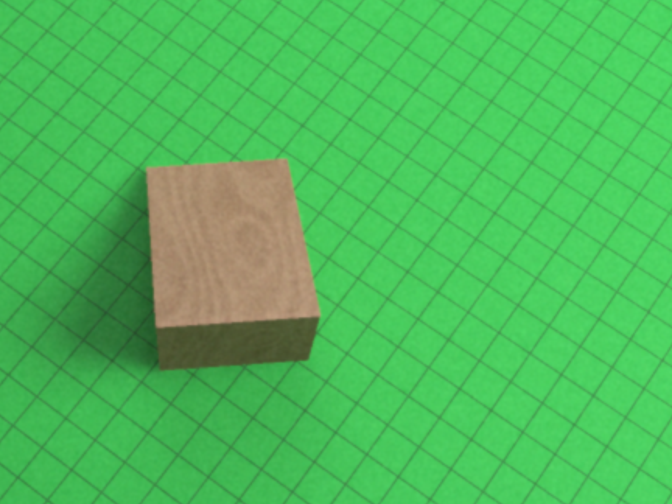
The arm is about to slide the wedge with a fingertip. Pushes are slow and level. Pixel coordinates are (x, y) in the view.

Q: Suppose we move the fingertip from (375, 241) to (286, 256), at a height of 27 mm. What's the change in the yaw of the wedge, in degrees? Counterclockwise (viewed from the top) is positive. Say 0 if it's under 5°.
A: 0
